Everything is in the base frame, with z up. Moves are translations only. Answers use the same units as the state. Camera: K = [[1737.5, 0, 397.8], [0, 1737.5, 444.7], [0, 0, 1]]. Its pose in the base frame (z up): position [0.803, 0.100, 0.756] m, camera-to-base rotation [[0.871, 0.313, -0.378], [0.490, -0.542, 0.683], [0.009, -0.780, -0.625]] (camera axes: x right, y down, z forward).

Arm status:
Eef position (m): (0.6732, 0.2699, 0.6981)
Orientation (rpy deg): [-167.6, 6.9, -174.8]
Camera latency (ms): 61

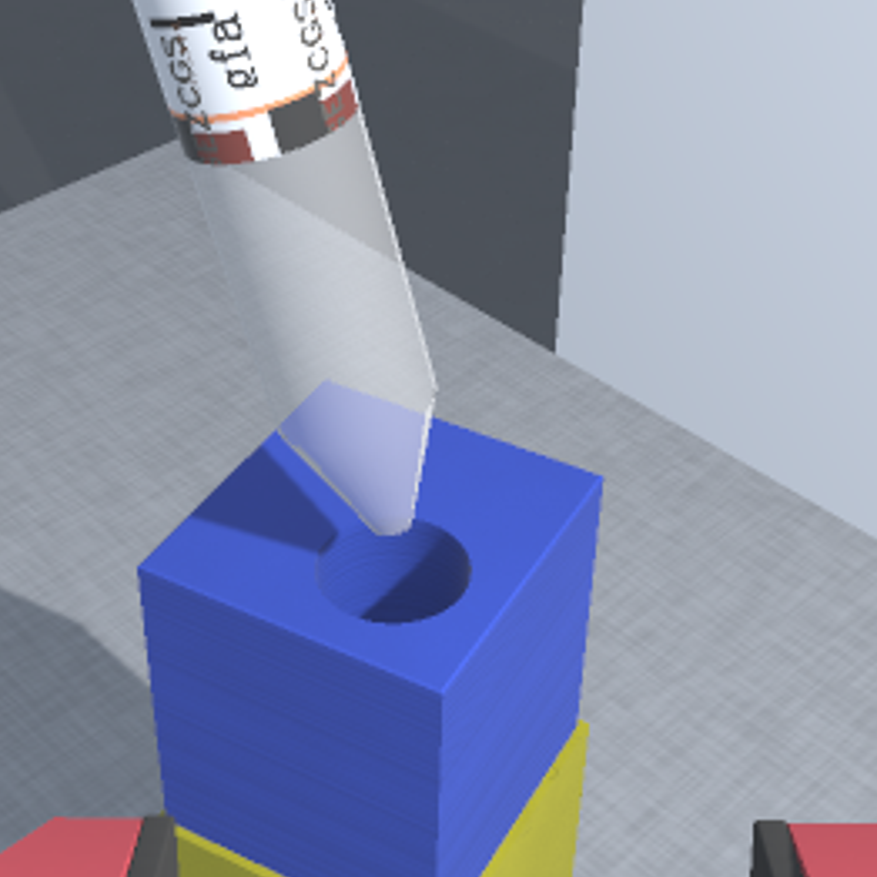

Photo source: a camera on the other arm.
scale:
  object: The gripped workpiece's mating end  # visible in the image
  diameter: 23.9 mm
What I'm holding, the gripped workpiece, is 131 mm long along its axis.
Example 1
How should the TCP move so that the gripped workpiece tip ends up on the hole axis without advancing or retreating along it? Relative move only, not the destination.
(-0.0019, 0.0035, 0.0000)
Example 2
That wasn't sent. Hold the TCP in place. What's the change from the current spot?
(0.0000, 0.0000, 0.0000)
